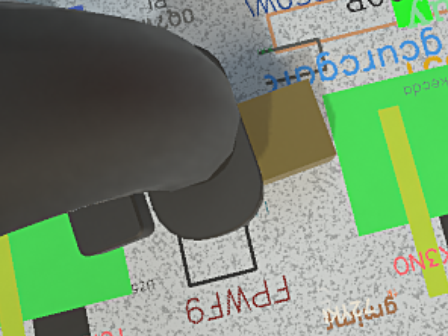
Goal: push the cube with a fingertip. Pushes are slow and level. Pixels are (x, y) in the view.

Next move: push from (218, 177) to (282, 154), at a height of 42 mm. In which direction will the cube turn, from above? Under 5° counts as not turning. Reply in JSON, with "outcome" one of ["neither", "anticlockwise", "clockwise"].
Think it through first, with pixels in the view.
In the view, it goes mostly right.
The center of mass is at (284, 134).
The push's line passes below the center of mass.
Pushing right, below the center of mass, turns it counterclockwise.
Answer: {"outcome": "anticlockwise"}
